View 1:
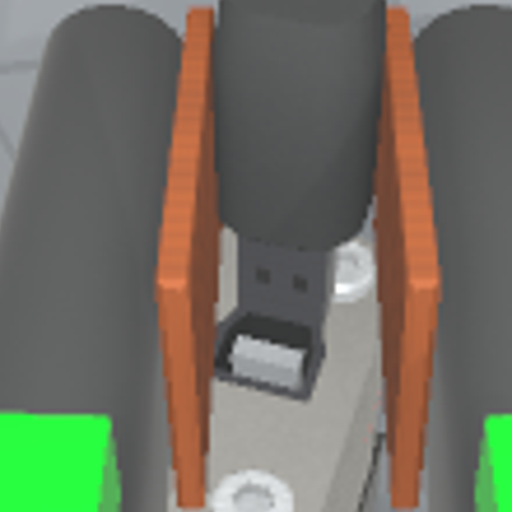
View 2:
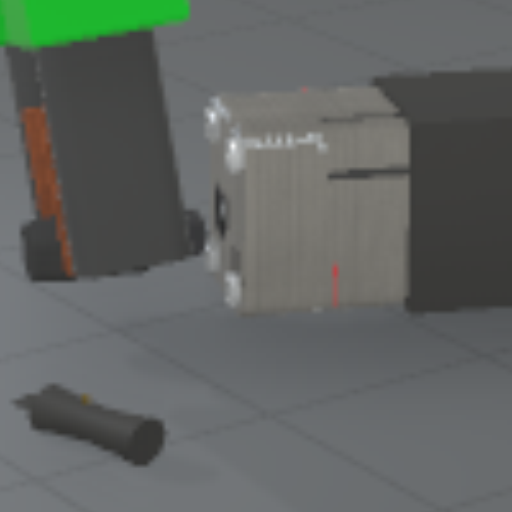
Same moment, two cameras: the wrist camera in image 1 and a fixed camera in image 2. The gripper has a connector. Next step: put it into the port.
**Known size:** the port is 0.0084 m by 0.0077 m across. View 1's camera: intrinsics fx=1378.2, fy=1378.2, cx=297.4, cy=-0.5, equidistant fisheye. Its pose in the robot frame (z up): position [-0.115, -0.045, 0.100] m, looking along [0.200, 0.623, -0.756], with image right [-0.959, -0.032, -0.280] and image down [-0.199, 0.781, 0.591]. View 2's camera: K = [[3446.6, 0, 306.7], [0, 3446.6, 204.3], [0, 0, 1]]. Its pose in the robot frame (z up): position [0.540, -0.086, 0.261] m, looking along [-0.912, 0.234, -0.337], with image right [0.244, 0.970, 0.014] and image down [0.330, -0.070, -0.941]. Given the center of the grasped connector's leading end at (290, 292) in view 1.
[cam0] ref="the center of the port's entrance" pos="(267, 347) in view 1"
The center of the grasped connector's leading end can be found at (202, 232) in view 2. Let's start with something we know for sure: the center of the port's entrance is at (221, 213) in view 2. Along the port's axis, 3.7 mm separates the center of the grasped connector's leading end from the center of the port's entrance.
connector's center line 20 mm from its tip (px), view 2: (104, 243)

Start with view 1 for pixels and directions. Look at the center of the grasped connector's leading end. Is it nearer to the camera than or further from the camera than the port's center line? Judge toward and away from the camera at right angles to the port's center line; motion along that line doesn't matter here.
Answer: further

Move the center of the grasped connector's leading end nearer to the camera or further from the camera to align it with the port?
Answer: nearer
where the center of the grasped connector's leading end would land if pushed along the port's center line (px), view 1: (289, 317)
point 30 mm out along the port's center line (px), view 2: (73, 223)
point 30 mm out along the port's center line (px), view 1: (274, 113)
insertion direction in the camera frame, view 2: [0.97, -0.07, 0.23]
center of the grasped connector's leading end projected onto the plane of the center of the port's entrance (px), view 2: (219, 231)

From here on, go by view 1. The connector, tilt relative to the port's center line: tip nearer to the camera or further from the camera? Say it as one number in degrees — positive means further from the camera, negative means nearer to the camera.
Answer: -2
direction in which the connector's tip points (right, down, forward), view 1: [-0.03, 0.81, 0.59]
